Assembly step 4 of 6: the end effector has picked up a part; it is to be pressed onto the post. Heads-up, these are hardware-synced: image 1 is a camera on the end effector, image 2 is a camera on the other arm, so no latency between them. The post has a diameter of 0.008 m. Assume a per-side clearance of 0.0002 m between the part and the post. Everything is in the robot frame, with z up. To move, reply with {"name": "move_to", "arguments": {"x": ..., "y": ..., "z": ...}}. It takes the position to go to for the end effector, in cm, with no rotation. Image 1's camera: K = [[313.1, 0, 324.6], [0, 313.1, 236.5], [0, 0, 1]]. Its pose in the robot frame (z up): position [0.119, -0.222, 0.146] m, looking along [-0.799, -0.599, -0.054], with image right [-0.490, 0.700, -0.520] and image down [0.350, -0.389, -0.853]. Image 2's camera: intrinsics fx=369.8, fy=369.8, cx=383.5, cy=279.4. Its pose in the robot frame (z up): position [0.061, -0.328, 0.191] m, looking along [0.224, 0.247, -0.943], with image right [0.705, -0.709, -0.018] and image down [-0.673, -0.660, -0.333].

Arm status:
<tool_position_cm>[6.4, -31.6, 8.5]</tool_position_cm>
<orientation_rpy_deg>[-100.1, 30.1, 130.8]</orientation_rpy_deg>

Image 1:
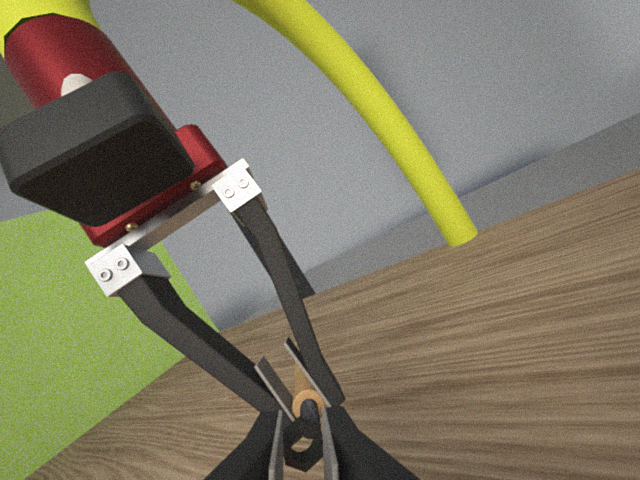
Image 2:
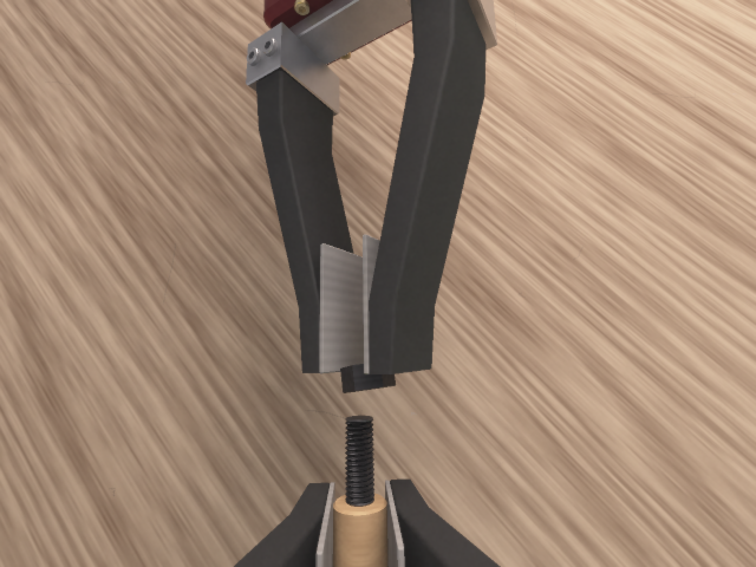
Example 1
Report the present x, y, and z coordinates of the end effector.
[6.4, -31.6, 8.5]
